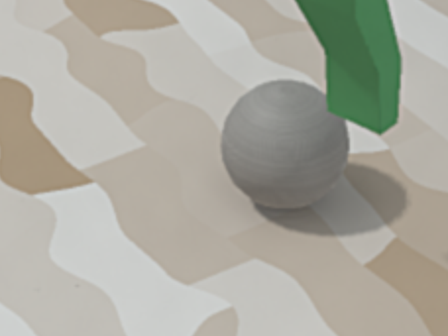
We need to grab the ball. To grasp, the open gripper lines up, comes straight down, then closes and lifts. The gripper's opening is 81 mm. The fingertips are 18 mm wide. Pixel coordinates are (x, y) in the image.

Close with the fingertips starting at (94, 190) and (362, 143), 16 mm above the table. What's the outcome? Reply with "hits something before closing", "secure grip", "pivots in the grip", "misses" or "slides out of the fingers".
secure grip
